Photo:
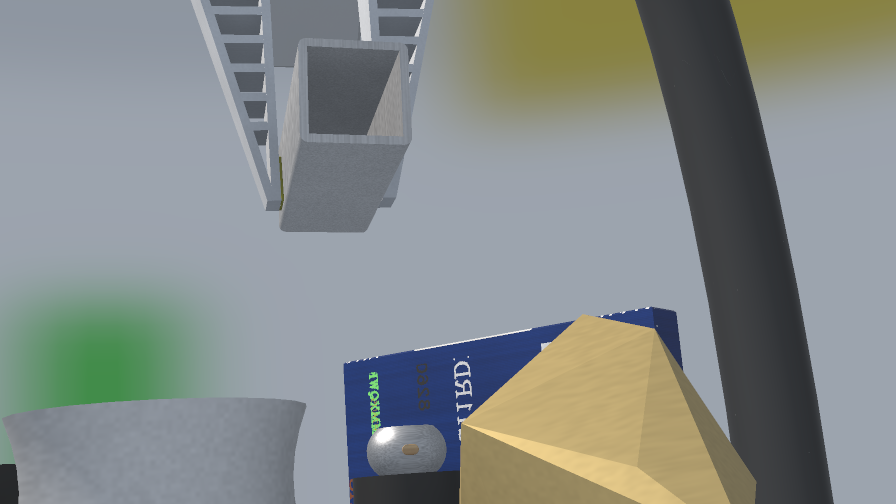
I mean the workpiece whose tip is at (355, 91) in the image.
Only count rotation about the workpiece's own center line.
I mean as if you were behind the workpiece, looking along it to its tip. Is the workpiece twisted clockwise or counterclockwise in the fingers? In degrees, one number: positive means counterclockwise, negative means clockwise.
2.7
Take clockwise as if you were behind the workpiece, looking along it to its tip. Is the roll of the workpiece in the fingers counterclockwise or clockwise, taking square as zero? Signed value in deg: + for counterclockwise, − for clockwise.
2.7
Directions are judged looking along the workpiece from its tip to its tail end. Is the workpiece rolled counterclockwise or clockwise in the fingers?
clockwise
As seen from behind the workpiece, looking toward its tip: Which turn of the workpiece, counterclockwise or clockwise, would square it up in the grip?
clockwise
